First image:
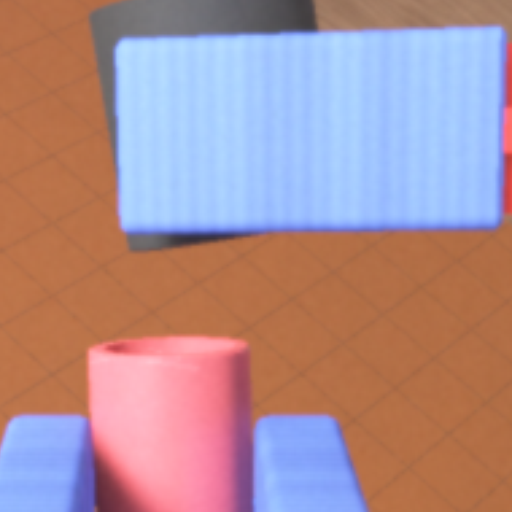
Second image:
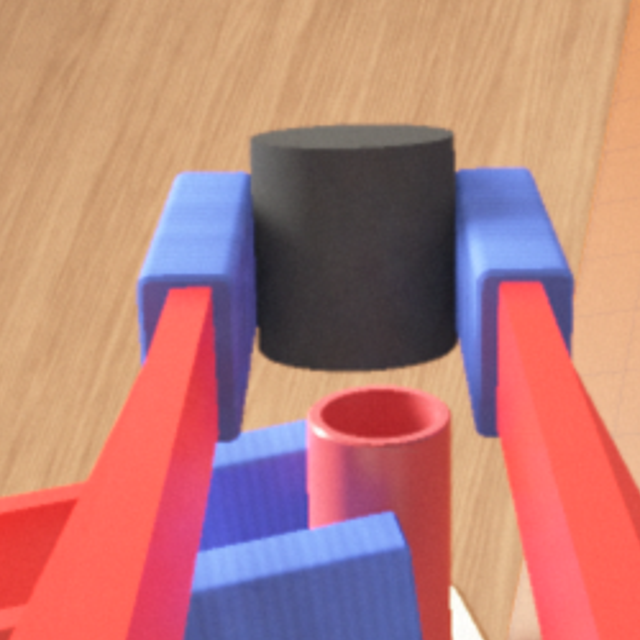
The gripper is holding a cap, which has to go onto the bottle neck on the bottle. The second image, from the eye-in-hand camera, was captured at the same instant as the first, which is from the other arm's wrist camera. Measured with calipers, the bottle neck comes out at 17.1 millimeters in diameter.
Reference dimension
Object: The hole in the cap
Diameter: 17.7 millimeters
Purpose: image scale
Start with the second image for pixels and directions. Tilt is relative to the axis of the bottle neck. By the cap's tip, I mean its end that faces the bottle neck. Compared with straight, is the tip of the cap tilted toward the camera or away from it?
The tip is tilted 8° toward the camera.
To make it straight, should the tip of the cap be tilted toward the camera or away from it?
The tip should be tilted 8° away from the camera.
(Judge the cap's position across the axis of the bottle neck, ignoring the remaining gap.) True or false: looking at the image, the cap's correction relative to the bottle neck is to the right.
True
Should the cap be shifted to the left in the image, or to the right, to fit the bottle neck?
It should be shifted to the right.
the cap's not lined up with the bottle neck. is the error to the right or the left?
to the left
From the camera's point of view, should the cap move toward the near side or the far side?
Toward the far side.
